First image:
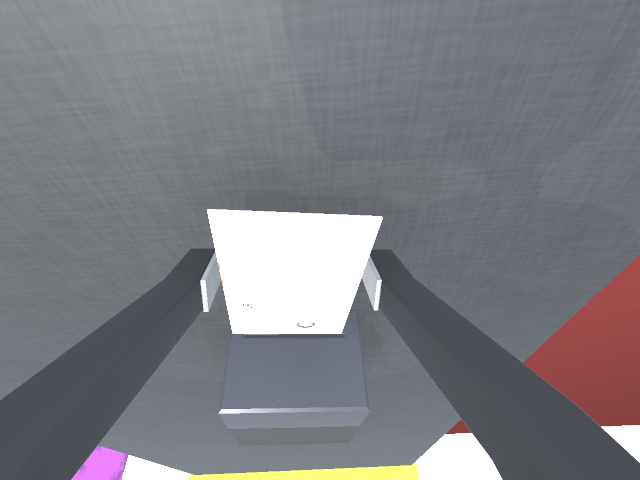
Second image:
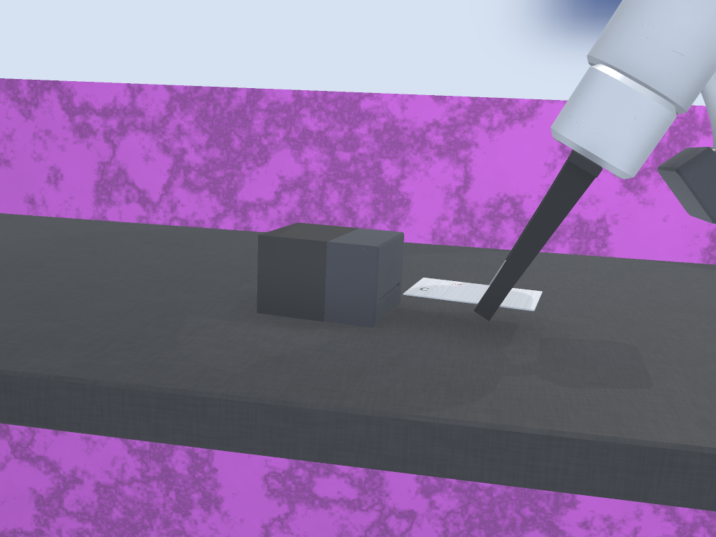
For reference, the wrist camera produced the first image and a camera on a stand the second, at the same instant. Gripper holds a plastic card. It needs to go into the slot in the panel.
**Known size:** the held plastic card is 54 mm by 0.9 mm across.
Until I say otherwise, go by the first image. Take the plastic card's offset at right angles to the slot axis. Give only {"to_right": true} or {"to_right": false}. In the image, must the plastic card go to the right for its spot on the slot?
{"to_right": true}

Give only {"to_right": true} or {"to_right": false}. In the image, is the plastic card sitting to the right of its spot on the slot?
{"to_right": false}

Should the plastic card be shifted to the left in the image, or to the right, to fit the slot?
It should be shifted to the right.

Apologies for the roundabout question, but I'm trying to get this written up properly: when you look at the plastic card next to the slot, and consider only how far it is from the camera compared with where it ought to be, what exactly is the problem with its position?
It's too close to the camera

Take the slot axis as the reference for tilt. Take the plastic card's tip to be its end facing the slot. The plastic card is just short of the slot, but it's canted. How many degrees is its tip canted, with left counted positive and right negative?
+2°
